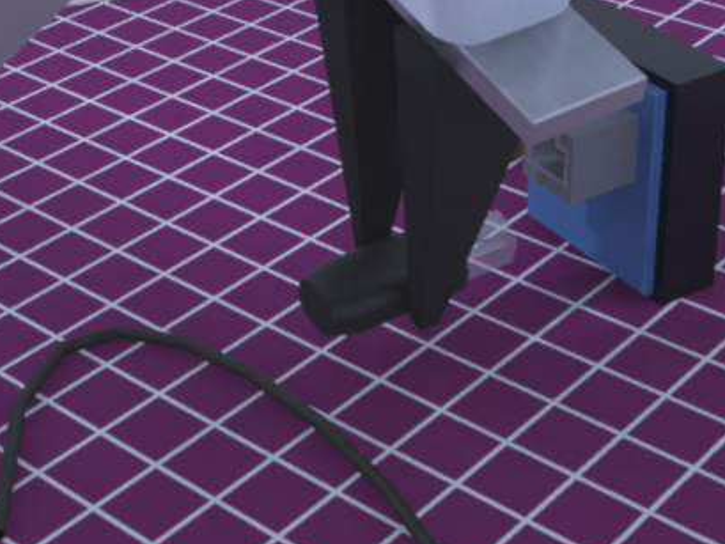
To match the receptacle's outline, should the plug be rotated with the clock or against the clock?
against

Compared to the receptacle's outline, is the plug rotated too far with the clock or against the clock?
with

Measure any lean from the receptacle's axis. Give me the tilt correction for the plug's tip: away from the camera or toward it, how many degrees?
Toward the camera, 2°

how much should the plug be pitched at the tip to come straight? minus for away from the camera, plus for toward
+2°

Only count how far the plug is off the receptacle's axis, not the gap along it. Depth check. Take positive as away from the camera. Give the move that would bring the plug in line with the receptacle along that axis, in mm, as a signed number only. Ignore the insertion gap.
-10.2

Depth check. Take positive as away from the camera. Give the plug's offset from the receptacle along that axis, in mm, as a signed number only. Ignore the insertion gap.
+10.2

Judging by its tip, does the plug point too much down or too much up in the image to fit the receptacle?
up

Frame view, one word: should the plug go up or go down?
up

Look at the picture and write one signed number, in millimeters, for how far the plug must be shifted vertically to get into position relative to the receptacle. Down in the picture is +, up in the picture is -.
-12.7 mm

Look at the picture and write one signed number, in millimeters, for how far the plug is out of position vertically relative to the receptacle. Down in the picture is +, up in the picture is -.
+12.7 mm
